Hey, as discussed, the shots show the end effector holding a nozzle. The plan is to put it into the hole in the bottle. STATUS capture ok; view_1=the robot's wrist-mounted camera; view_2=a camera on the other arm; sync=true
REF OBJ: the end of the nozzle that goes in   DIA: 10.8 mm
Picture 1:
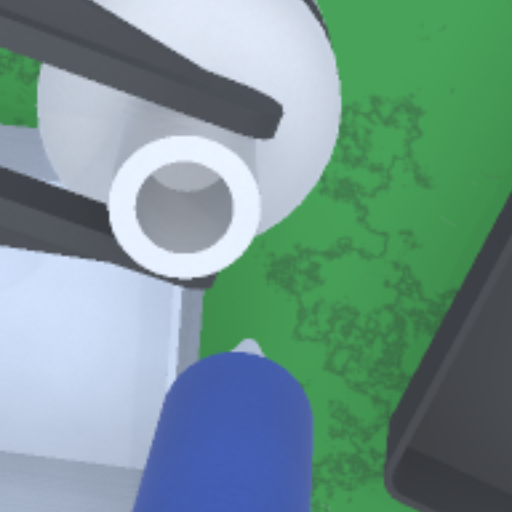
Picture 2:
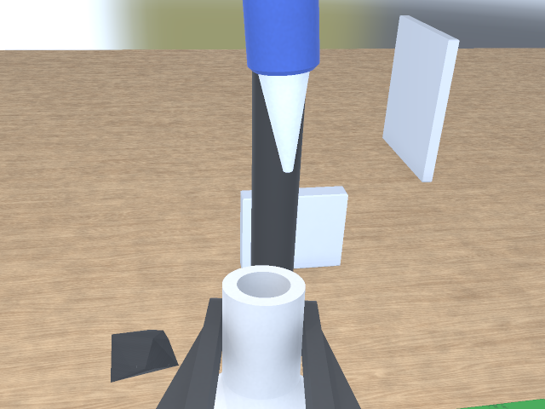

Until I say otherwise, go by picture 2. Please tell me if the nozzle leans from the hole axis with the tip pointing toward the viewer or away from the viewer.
away

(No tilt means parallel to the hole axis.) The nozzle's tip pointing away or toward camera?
away

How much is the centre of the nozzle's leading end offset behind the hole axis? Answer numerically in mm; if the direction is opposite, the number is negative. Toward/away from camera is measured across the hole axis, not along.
+9.7

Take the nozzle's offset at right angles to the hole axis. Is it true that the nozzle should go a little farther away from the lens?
No

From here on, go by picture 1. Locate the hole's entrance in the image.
(184, 208)

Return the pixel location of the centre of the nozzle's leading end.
(248, 348)

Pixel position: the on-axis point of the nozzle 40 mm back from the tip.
(225, 492)

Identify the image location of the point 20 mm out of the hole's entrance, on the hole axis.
(181, 271)

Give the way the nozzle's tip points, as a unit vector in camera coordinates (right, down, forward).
[0.08, -0.24, 0.97]

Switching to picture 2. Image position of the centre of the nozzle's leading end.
(288, 170)

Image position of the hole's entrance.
(263, 284)

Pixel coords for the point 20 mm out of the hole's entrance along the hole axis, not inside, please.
(266, 198)

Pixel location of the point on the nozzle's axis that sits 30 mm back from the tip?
(282, 30)

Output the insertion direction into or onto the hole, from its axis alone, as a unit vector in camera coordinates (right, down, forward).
[-0.03, 0.94, 0.35]

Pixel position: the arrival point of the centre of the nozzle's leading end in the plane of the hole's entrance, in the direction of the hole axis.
(283, 265)

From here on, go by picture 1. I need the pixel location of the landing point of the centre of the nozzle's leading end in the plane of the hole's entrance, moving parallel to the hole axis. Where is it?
(245, 267)
